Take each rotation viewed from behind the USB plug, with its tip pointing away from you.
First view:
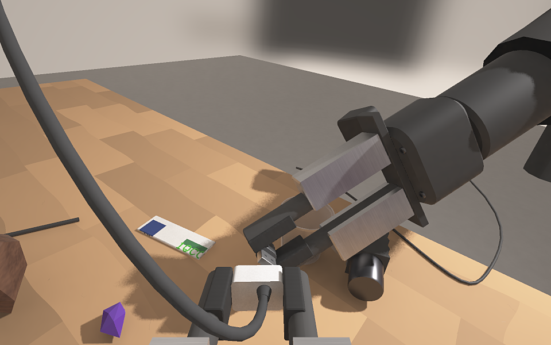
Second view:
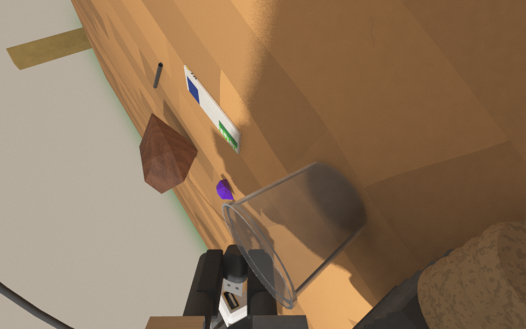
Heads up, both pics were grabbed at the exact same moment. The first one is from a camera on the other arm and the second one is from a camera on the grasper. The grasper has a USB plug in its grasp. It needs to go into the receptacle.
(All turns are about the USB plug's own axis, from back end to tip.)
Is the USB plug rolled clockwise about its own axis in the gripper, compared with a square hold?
yes
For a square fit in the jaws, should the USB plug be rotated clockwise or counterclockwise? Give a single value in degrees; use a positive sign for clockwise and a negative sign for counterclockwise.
-21
